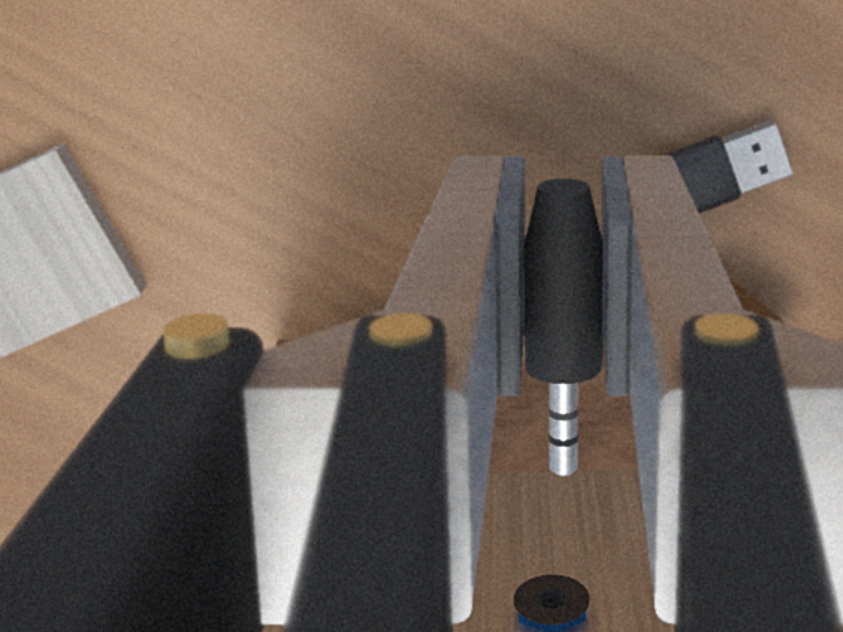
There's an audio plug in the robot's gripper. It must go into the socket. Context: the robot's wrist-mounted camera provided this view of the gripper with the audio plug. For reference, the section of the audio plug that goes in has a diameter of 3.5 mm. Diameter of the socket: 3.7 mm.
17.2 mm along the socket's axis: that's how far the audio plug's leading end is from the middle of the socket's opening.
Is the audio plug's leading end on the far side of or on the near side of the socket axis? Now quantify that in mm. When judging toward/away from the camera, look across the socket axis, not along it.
Far side, 1.4 mm
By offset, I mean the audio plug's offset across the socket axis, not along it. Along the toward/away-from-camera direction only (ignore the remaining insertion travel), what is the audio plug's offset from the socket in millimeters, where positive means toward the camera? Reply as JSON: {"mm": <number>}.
{"mm": -1.4}
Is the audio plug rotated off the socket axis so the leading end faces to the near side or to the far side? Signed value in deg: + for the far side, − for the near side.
0
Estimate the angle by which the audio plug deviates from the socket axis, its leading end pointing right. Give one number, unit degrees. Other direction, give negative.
0
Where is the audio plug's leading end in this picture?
(563, 470)
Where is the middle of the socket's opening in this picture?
(551, 599)
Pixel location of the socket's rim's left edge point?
(536, 599)
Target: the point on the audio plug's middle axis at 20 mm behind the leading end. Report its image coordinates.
(563, 319)
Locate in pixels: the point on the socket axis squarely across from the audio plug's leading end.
(551, 476)
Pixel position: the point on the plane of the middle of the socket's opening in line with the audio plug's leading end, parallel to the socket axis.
(563, 591)
